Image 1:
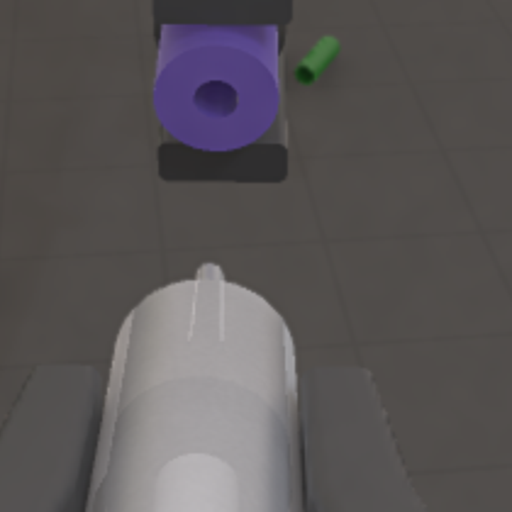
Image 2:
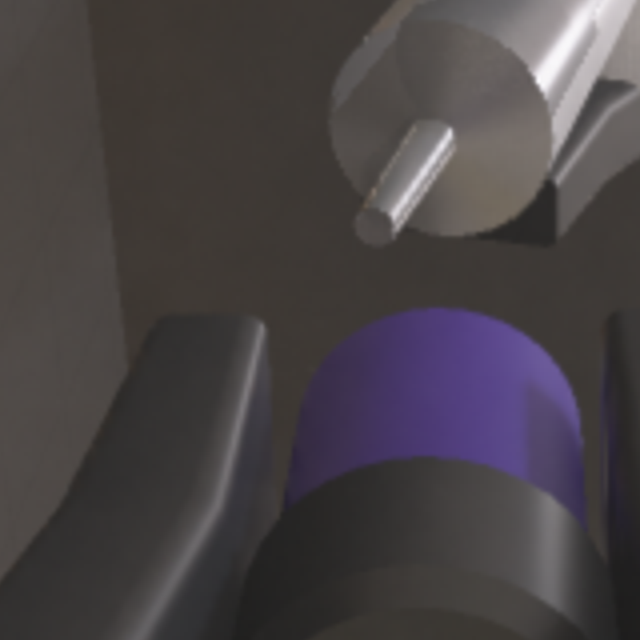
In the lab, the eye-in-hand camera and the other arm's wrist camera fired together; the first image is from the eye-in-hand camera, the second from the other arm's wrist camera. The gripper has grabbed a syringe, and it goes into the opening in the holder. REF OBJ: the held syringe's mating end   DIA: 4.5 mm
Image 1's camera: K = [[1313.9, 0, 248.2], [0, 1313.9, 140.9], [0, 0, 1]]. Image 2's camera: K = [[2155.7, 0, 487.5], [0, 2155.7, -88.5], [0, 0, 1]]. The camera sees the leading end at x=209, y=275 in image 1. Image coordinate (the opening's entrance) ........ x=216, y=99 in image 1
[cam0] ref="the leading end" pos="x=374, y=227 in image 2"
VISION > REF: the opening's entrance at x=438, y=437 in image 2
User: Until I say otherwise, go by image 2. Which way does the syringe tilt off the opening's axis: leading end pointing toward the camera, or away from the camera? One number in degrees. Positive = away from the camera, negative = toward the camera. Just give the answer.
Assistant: 2

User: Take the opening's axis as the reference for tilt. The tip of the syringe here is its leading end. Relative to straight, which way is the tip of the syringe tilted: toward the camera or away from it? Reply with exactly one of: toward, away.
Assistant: away

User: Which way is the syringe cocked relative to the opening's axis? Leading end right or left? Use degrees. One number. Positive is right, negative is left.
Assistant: -13

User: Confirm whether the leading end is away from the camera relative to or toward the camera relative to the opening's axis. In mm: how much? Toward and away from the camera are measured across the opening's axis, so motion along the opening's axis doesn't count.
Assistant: Away, 0.7 mm

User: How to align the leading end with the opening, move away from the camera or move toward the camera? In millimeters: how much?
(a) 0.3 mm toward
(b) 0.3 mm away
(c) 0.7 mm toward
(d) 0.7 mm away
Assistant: c
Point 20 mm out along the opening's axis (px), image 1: x=212, y=172
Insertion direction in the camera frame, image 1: [0.01, -0.56, 0.83]
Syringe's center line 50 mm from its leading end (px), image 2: x=503, y=34
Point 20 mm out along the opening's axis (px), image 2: x=446, y=308
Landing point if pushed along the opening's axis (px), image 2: x=345, y=437
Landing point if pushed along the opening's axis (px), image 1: x=216, y=133
